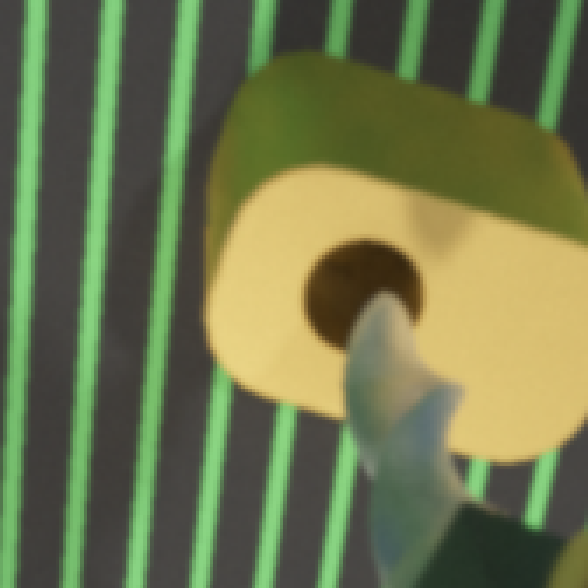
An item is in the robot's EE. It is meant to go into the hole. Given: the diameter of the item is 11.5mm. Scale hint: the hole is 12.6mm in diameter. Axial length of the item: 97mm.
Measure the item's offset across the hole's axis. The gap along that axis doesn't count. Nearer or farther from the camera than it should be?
farther

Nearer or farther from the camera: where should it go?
nearer

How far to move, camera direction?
2 mm toward the camera.

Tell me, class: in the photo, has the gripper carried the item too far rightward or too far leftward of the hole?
It has carried it too far rightward.

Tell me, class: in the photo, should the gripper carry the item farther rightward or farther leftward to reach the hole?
It should carry it farther leftward.

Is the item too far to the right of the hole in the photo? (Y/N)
Y

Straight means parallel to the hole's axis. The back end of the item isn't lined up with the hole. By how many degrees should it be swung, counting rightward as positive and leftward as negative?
-3°

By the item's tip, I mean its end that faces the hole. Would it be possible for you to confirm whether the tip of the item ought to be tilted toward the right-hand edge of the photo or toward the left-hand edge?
It ought to be tilted toward the right-hand edge.

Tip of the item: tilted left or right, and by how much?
Left by 3°

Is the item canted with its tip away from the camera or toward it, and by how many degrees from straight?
Tip away from the camera, 4°

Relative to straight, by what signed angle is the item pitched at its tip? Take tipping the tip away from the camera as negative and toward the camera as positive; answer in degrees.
-4°
